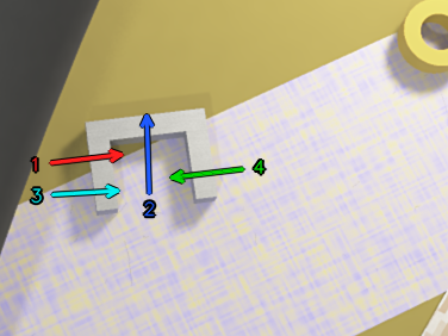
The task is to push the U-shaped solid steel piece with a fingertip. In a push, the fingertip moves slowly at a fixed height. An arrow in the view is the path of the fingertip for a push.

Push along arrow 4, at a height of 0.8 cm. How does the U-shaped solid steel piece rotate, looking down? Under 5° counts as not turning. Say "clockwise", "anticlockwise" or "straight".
clockwise
